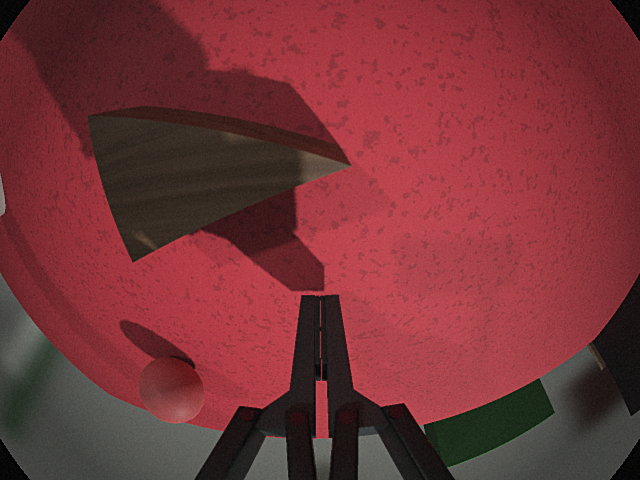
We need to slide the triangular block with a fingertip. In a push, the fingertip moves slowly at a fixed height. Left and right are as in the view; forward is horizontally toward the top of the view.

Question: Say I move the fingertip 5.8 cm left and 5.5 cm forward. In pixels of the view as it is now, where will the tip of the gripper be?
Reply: (171, 201)

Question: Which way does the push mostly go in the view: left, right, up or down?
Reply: left

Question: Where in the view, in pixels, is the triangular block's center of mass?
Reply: (185, 167)

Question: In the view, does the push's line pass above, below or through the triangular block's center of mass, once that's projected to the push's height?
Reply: Below it

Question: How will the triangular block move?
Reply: It slides, and turns clockwise by about 25° (seen from above).
